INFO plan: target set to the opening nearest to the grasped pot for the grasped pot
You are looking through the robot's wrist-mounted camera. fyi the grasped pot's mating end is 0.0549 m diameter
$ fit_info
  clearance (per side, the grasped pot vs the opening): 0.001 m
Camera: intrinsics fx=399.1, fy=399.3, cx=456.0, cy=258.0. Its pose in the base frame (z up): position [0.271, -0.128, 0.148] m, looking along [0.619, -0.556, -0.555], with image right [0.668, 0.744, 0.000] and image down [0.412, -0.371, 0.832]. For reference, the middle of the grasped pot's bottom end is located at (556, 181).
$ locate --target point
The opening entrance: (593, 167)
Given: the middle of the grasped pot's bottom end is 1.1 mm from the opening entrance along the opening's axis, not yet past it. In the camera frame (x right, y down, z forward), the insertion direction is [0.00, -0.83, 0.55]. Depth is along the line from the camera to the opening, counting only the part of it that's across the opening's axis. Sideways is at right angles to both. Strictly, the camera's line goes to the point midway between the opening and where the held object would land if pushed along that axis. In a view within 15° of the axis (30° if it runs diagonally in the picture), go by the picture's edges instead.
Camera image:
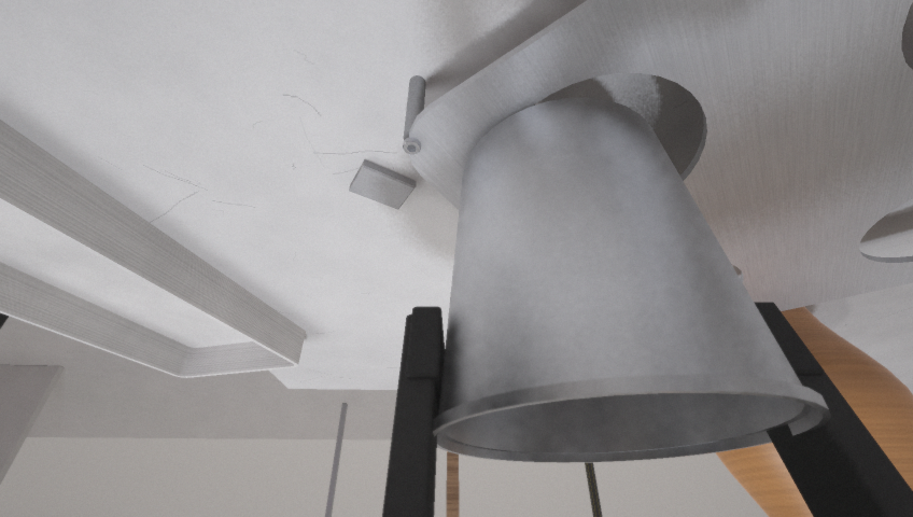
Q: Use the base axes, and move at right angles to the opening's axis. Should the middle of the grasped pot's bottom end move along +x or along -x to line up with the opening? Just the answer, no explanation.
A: +x
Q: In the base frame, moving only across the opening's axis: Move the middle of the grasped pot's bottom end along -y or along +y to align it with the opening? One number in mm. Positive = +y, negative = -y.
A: 10
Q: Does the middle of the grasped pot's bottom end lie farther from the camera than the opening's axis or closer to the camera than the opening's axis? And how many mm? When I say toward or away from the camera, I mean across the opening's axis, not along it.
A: 0 mm
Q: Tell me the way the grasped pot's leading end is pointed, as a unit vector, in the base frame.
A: [0.00, 0.00, -1.00]
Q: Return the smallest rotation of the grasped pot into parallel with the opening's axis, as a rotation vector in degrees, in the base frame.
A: [0, 0, 0]
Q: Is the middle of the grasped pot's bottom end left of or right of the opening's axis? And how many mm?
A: 11 mm left
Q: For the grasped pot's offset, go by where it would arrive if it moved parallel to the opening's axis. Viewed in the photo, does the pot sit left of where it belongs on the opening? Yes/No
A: Yes
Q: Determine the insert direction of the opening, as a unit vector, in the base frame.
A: [0.00, 0.00, -1.00]
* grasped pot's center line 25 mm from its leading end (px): (570, 252)
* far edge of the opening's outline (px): (603, 225)
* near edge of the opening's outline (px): (578, 82)
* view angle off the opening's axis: 47°
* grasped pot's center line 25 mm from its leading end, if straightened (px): (570, 252)
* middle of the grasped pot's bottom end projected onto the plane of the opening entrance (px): (556, 178)
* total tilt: 0°
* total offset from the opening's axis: 11 mm
